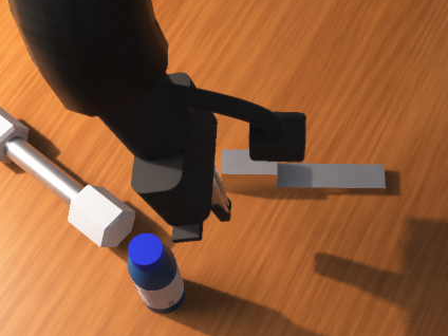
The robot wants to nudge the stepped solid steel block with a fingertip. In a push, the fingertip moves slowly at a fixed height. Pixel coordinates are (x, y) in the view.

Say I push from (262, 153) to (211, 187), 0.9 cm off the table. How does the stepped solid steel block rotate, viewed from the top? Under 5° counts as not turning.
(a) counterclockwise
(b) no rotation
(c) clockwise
a
